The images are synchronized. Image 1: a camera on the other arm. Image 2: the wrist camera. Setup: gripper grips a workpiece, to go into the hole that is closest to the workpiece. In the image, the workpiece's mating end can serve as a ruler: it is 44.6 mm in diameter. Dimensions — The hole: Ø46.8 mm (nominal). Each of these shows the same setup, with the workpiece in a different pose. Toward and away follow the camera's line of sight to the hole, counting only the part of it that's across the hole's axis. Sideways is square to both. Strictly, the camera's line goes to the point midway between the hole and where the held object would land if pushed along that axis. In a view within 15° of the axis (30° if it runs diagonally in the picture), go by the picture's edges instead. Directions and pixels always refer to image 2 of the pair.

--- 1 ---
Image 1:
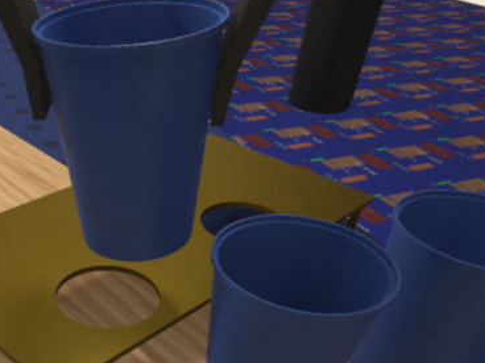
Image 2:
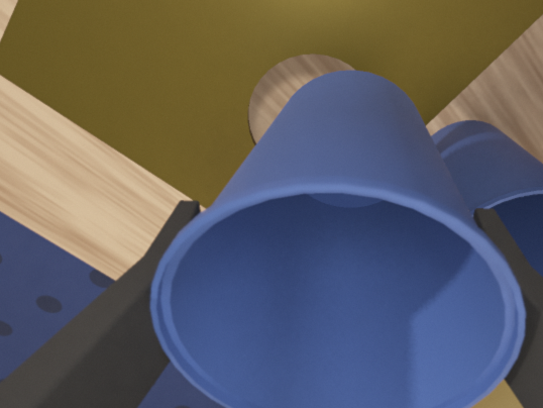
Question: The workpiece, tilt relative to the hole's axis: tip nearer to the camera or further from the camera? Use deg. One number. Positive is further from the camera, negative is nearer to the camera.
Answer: -1
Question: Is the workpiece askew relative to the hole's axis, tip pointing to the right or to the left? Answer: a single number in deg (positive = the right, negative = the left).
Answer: +6
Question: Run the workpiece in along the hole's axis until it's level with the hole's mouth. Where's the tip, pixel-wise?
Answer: (343, 110)

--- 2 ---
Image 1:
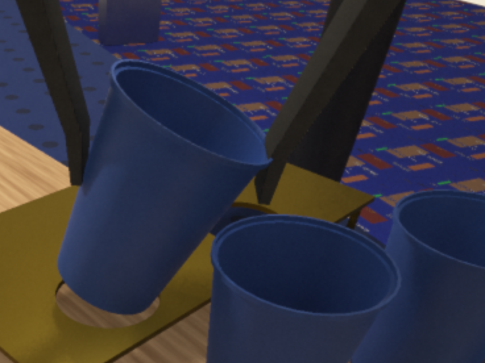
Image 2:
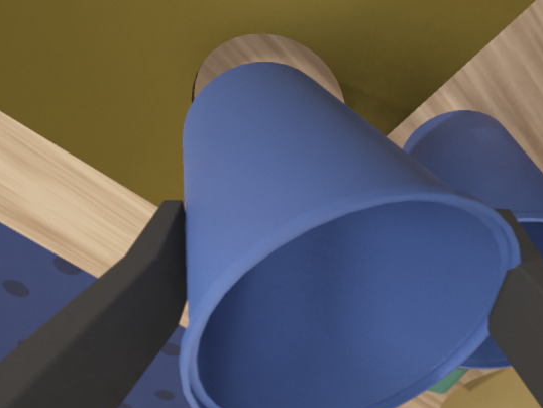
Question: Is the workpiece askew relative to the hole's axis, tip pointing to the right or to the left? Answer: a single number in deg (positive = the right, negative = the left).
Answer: -21
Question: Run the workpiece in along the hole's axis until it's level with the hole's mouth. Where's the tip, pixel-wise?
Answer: (267, 122)

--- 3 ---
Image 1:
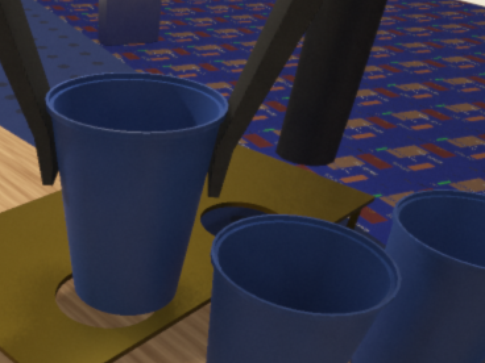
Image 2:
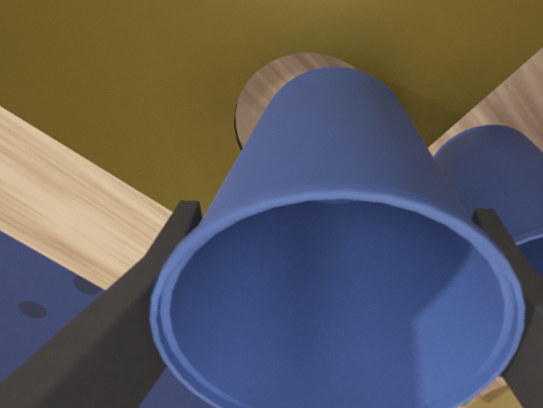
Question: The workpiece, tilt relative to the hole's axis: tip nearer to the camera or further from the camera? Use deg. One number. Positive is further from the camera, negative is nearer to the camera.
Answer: 0
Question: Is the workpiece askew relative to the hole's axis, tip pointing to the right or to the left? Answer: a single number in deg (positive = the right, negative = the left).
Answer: 0
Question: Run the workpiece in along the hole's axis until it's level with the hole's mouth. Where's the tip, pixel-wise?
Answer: (334, 133)

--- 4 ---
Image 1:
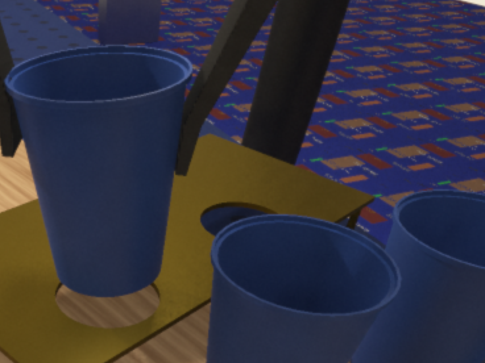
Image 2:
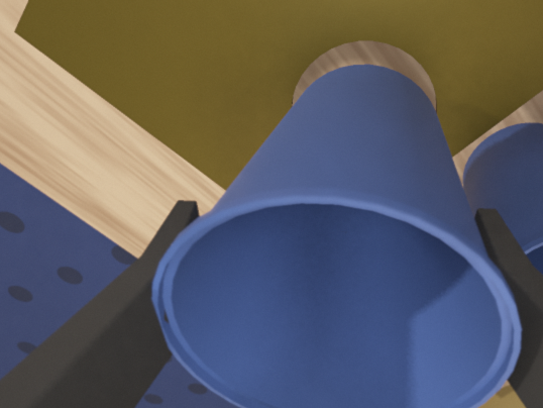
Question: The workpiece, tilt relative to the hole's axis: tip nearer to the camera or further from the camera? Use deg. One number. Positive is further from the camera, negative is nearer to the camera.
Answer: 0
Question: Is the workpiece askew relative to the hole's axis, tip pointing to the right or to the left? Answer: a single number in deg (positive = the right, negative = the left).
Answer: +4
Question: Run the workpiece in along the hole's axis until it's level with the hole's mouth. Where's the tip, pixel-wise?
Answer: (363, 118)
